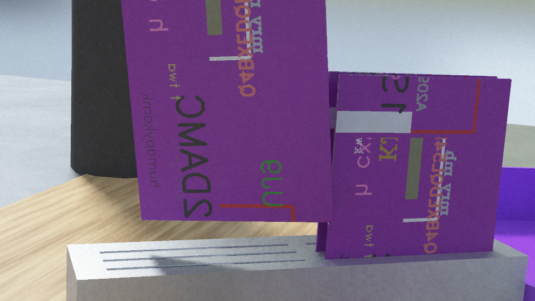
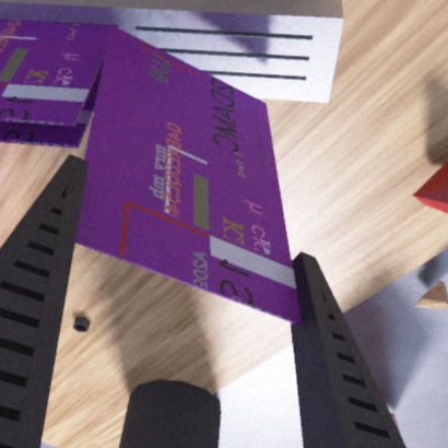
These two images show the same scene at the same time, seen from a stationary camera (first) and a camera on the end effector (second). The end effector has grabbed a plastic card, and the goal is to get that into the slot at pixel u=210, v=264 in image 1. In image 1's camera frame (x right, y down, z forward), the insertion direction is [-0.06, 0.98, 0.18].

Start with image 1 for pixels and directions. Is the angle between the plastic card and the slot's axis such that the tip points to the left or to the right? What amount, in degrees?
Right, 6 deg
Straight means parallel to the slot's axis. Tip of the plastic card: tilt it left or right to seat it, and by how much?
Left by 6°
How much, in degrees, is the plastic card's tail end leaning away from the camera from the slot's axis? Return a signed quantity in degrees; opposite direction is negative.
-3
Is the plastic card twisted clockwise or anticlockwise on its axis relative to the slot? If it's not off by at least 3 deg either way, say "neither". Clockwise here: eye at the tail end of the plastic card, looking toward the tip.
Clockwise
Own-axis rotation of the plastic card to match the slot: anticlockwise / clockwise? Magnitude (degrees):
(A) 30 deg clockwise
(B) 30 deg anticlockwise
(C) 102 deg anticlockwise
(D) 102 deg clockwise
B
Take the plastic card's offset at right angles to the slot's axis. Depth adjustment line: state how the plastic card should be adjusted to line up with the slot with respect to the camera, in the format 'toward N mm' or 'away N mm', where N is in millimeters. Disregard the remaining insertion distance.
toward 8.3 mm
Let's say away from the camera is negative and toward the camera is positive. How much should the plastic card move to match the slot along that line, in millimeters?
+8.3 mm
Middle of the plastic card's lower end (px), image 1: [235, 221]
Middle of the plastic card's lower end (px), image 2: [192, 66]
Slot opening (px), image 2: [222, 33]
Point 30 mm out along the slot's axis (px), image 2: [213, 86]
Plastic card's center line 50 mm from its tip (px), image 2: [192, 171]
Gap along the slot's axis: 9.9 mm
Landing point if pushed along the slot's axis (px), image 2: [195, 49]
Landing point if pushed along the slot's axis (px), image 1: [233, 255]
